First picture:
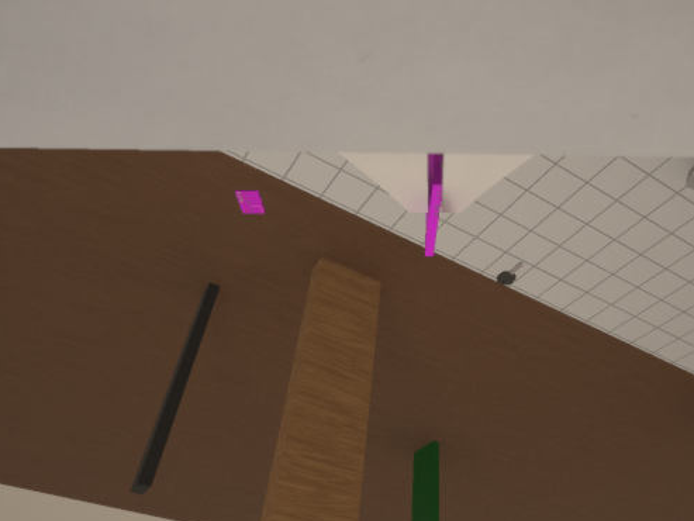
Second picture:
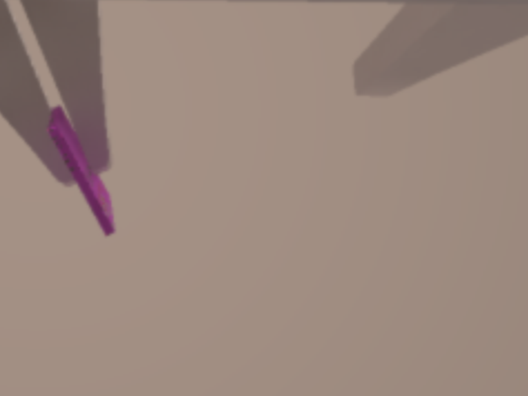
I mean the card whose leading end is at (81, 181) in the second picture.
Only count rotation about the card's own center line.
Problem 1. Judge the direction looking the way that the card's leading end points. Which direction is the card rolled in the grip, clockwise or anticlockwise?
Clockwise

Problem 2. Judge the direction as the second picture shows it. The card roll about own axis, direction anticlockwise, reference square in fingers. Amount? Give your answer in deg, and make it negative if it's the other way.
4

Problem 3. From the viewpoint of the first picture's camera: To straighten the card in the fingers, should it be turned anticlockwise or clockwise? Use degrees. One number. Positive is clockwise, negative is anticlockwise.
-4

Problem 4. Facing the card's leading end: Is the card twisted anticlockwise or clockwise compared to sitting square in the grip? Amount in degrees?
4° anticlockwise
